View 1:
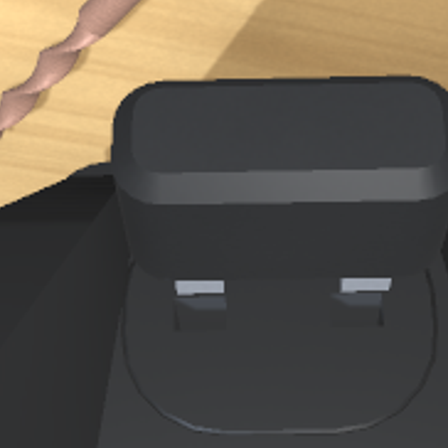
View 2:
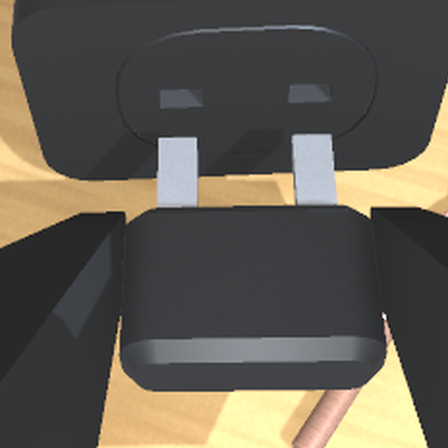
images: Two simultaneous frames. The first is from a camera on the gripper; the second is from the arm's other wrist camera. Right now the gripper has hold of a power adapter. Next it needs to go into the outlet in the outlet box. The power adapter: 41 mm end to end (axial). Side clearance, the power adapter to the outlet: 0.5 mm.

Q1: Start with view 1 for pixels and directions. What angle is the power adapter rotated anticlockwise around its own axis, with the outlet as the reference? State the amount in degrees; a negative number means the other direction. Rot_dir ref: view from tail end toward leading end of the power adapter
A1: 0.0
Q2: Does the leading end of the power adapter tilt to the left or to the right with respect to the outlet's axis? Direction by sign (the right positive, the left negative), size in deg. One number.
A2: -1.4
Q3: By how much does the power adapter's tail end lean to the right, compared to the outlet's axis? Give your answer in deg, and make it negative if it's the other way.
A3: 1.4
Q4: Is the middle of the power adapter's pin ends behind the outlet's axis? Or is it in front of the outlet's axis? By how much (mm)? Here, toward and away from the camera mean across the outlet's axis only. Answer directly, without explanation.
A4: 1.0 mm behind
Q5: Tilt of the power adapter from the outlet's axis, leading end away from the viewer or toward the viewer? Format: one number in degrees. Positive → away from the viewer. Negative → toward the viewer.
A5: 1.8
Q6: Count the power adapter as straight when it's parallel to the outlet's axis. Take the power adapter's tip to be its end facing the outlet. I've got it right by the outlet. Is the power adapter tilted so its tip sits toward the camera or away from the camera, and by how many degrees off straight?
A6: Tip away from the camera, 1.8°
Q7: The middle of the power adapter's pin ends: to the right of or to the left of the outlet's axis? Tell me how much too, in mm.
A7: 0.7 mm right
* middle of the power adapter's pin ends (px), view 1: (282, 279)
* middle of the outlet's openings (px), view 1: (277, 311)
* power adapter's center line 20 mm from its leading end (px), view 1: (284, 214)
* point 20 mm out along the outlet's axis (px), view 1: (275, 248)
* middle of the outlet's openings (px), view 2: (245, 95)
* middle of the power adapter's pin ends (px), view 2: (244, 141)
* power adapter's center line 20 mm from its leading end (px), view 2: (248, 246)
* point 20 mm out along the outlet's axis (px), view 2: (252, 197)
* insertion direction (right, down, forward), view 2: [-0.02, -0.85, 0.53]
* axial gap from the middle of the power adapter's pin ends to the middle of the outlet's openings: 8.5 mm
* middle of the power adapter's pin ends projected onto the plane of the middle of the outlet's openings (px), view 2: (241, 99)
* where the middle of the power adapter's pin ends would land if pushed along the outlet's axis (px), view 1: (282, 305)
